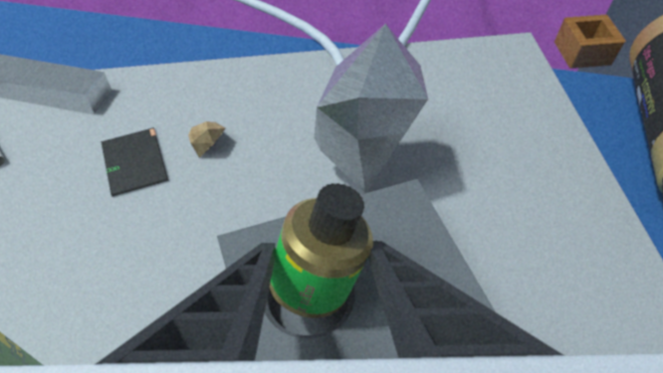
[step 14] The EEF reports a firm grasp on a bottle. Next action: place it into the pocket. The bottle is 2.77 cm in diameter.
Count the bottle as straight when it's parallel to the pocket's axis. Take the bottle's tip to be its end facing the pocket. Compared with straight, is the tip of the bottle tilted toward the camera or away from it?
The tip is tilted 5° toward the camera.
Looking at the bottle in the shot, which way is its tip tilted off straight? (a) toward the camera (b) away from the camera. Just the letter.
a
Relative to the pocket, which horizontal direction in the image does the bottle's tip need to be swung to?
Right
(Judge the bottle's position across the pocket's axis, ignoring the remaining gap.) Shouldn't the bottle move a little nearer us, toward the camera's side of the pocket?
Yes
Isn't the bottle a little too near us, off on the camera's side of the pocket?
No
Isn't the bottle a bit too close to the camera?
No
